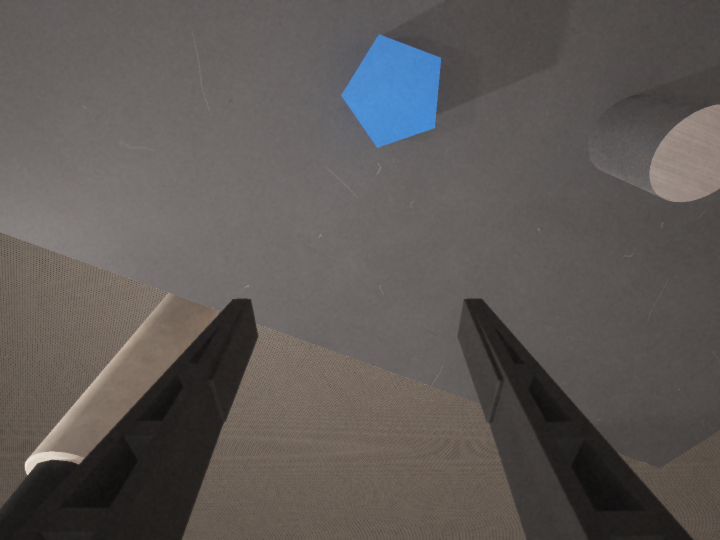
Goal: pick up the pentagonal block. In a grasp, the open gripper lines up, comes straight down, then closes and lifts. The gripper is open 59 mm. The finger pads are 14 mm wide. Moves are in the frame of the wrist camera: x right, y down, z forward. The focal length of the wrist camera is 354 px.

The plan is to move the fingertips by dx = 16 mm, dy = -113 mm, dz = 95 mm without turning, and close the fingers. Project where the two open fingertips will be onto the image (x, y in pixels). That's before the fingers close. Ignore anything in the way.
[334, 92] and [440, 92]

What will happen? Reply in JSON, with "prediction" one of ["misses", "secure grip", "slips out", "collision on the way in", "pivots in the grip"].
{"prediction": "secure grip"}

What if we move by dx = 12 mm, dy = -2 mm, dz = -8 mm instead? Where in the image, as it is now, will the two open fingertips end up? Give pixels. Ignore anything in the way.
[289, 315] and [512, 315]
